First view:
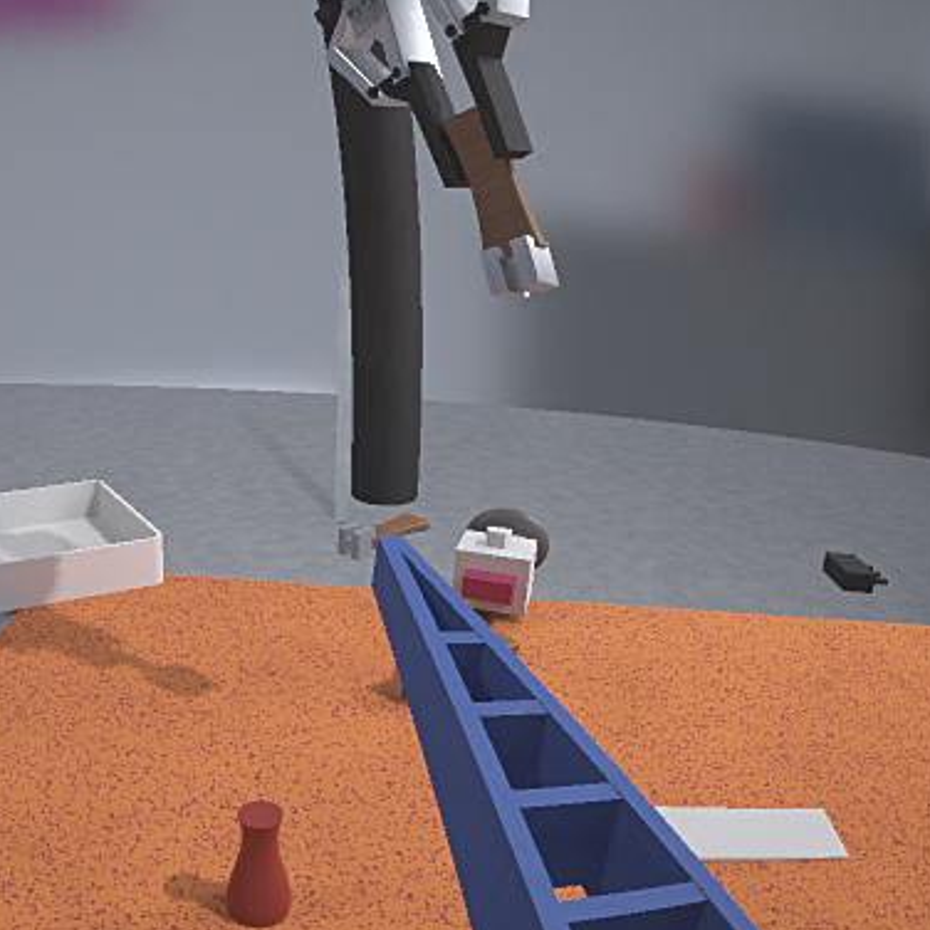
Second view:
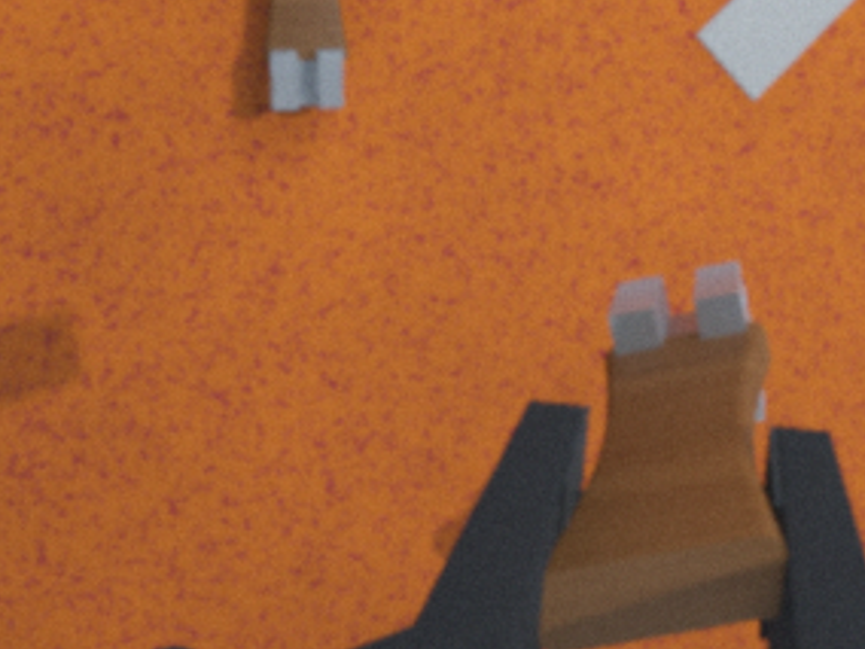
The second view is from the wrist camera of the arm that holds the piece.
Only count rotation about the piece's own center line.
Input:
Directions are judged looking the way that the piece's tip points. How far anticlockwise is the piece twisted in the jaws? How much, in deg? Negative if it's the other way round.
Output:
17
